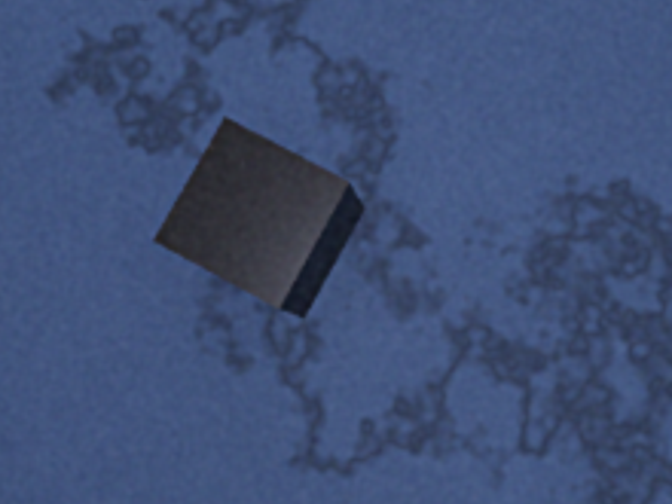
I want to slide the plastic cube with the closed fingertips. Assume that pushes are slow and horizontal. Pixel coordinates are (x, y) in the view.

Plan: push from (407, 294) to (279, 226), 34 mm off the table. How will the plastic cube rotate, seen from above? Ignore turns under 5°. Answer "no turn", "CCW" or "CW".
no turn
